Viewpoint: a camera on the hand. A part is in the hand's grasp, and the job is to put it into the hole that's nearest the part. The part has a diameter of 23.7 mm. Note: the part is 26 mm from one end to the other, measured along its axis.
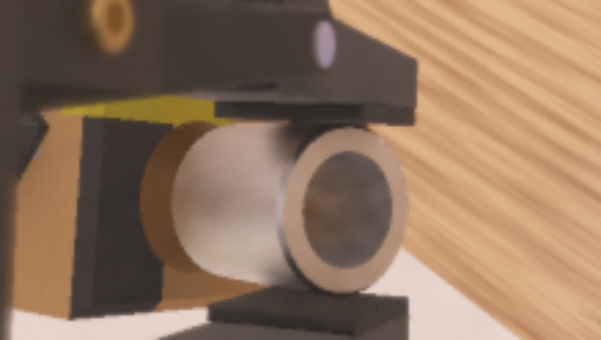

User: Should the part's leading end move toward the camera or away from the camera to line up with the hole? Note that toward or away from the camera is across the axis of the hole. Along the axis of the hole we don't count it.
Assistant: Away
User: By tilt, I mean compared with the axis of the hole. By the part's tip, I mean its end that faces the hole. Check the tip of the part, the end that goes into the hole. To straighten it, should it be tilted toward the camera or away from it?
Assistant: Toward the camera
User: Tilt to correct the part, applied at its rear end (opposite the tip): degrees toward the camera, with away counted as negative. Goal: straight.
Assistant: -13°
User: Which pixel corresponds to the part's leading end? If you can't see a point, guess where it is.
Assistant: (238, 200)
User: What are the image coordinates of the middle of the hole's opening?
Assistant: (197, 196)
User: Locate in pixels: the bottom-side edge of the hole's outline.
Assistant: (190, 273)
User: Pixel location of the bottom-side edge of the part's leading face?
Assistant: (231, 277)
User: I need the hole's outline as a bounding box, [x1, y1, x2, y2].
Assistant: [140, 120, 248, 273]
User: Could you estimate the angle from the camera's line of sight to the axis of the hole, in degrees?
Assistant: 46°
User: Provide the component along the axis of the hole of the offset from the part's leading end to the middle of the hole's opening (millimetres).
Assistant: 10.6 mm
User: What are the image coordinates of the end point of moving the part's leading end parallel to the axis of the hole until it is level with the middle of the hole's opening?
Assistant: (189, 196)
